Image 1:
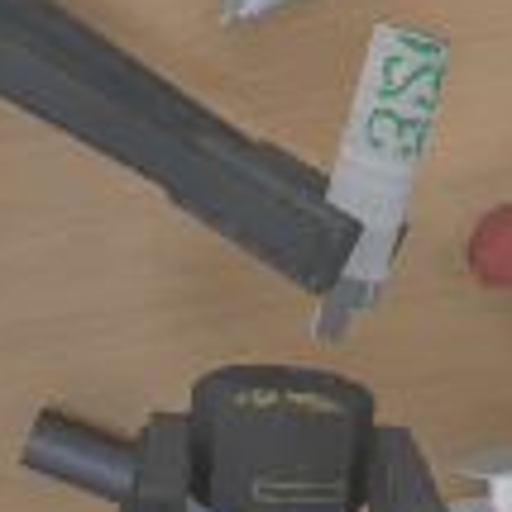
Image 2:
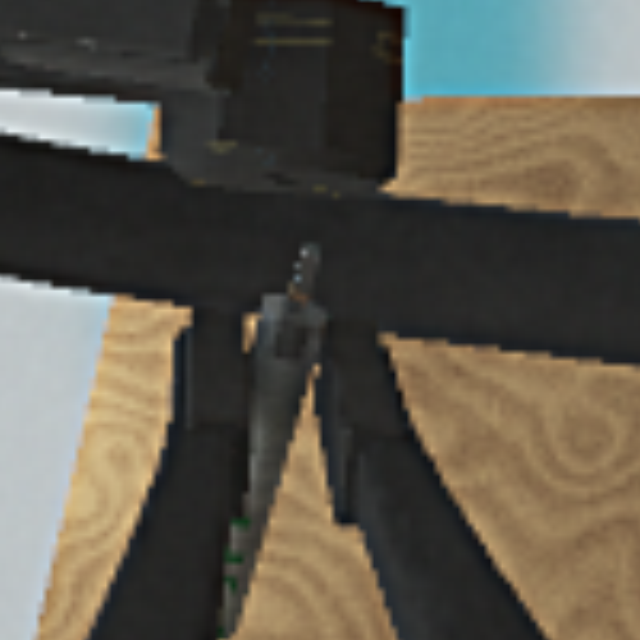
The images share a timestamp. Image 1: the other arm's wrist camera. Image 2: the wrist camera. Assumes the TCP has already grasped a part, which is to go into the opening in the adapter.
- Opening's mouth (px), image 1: (281,377)
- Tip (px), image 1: (326,335)
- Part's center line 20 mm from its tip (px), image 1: (368,191)
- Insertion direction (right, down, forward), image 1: [-0.07, 0.98, 0.16]
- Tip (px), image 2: (312,248)
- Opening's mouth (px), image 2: (284,180)
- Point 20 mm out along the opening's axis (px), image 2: (271,394)
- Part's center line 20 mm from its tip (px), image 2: (259,440)
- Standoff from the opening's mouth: 5.8 mm
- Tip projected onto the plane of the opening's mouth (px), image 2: (315,188)
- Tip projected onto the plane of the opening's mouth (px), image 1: (322,379)
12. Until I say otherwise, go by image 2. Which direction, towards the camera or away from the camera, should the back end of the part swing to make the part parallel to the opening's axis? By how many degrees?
15.7 degrees towards
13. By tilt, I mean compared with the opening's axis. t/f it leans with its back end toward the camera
false
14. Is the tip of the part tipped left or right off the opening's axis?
Right
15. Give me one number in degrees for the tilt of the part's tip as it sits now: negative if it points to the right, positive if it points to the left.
-11.9°
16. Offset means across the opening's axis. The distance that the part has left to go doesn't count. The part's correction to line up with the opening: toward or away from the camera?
Toward
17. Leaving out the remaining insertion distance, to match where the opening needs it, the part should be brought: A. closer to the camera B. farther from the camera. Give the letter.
A
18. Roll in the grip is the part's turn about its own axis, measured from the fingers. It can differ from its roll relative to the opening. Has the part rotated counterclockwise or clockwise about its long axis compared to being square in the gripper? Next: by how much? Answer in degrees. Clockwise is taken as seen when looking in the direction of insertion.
Can't tell exactly from this view: probably between 22.0 degrees clockwise and 17.0 degrees counterclockwise. A closer look or another angle would help.
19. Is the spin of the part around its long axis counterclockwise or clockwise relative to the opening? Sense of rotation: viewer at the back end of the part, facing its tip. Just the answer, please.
Clockwise
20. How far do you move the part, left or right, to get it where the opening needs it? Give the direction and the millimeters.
3.0 mm left
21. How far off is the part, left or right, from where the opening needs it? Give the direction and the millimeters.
3.0 mm right
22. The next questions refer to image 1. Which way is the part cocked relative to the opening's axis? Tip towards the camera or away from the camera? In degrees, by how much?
17.2 degrees away
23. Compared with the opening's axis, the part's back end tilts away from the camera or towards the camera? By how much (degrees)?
17.2 degrees towards
